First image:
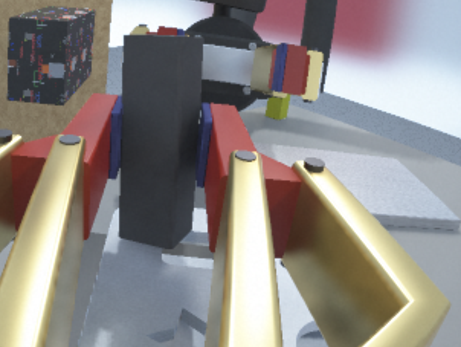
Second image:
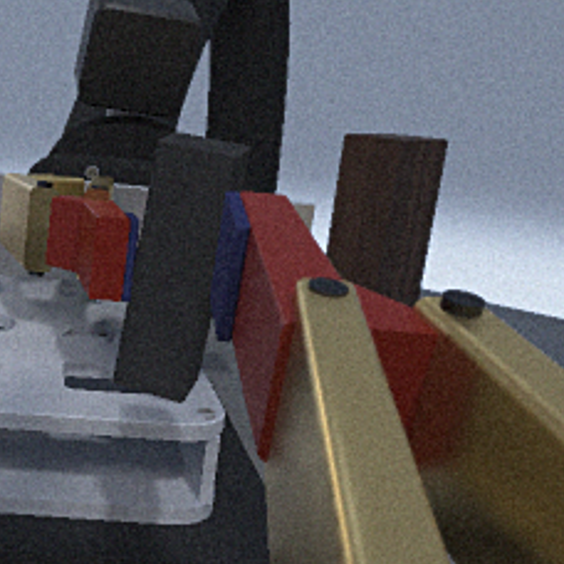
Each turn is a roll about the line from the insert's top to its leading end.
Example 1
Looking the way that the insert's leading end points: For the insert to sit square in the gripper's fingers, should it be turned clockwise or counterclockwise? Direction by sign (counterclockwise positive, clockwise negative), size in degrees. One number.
22
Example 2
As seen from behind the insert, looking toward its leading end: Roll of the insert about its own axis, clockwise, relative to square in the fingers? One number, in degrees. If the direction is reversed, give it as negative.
22
